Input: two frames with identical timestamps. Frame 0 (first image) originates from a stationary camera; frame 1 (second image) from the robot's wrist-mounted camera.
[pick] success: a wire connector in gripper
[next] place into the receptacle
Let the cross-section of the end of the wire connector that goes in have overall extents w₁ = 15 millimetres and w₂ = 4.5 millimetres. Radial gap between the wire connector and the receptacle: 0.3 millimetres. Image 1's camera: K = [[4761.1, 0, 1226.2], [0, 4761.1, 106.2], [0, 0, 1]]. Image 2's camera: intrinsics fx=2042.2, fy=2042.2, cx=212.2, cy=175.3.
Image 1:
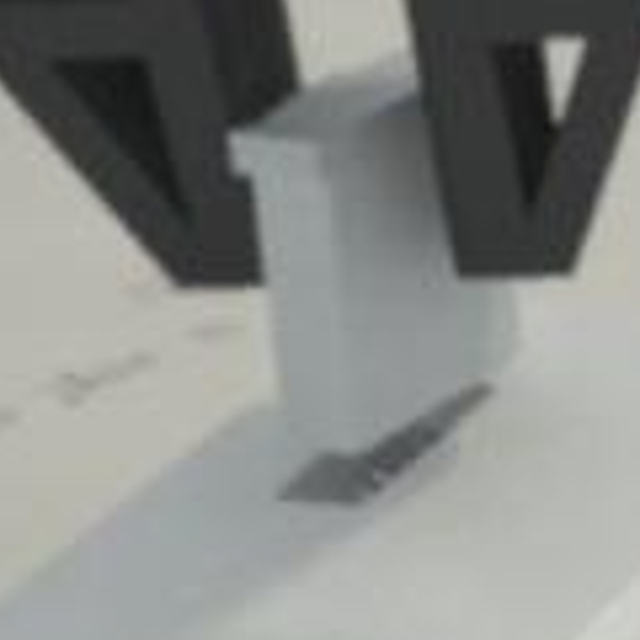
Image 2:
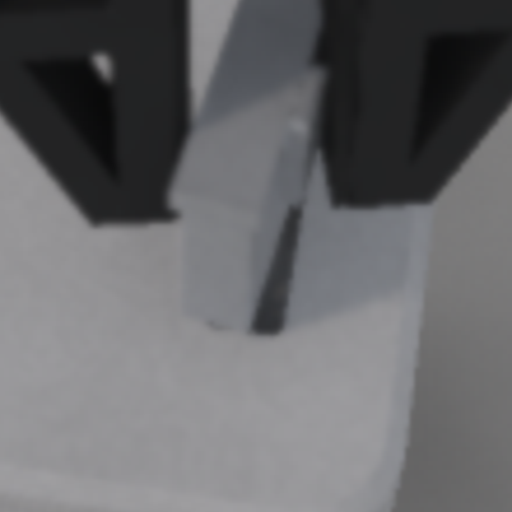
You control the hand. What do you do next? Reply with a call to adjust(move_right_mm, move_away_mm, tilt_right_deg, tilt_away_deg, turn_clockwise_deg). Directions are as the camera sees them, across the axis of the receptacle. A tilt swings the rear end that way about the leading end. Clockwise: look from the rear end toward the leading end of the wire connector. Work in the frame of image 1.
adjust(-1.2, -0.6, -1, -1, -7)
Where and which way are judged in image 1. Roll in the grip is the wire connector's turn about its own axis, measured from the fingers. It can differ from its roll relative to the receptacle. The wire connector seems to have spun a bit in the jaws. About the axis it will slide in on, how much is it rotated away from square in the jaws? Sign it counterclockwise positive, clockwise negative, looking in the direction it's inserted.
-21.8°
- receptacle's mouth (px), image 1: [387, 441]
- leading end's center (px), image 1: [406, 401]
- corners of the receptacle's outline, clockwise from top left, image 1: [266, 499], [411, 379], [501, 385], [360, 506]
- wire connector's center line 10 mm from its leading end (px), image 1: [385, 213]
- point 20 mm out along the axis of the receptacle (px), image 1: [338, 64]
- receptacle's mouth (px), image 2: [259, 224]
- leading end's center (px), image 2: [246, 224]
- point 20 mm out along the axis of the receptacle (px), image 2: [275, 43]
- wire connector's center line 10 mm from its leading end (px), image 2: [252, 141]
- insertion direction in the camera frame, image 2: [-0.02, 0.53, 0.85]
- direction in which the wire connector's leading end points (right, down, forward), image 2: [-0.02, 0.51, 0.86]
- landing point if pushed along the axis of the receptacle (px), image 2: [245, 238]
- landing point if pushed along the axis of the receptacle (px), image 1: [411, 433]
